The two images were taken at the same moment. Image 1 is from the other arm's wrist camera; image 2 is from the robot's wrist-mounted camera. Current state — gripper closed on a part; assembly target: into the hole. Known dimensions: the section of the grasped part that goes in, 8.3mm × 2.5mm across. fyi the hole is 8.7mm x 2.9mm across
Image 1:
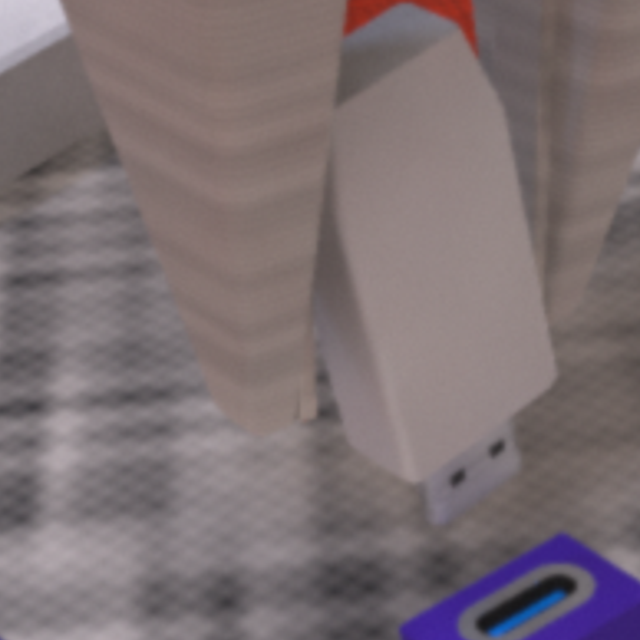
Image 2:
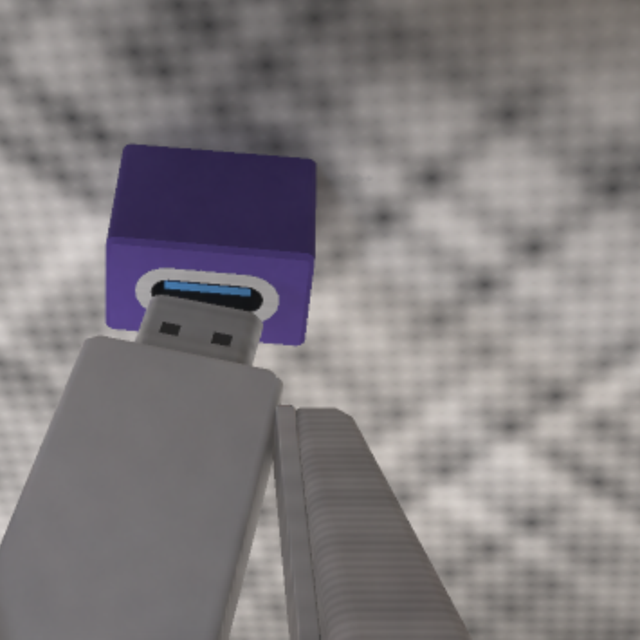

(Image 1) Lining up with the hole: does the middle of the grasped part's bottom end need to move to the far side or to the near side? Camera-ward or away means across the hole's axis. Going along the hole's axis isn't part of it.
near side
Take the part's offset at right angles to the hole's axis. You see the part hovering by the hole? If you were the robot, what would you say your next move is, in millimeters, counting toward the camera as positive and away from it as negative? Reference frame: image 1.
+4 mm
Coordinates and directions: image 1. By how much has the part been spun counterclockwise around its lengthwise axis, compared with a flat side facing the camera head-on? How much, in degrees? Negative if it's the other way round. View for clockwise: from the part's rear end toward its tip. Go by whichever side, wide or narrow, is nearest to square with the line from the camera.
33
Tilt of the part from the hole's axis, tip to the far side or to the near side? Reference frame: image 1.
far side
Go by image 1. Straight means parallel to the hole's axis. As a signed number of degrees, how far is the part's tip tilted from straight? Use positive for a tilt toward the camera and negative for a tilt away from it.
-6°
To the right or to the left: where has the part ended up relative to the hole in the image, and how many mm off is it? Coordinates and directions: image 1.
To the left, 3 mm
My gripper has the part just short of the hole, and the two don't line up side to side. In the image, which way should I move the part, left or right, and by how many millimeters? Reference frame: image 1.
Right, 3 mm
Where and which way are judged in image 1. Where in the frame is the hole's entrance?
[526, 605]
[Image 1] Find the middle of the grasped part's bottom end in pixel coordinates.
[474, 491]
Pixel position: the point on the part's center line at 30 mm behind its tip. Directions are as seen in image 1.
[382, 120]
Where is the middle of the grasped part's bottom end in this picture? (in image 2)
[206, 313]
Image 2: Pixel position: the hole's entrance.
[206, 296]
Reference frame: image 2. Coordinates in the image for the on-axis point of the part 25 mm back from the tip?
[108, 614]
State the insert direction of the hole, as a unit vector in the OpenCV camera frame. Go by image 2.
[0.11, -0.61, 0.79]
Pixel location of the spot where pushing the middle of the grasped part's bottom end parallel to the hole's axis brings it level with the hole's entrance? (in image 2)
[212, 246]
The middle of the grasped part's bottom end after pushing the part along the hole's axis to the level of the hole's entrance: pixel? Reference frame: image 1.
[480, 571]
